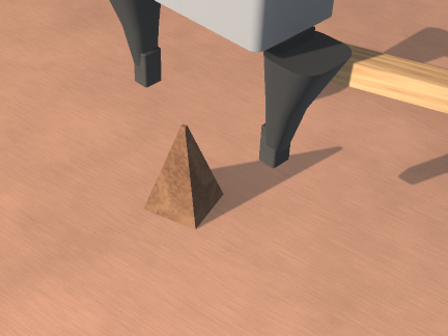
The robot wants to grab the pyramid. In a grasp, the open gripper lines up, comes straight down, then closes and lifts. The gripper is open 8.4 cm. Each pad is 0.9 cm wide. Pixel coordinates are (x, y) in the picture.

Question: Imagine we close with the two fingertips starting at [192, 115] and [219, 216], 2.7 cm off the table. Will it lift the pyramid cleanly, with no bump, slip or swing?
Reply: No.
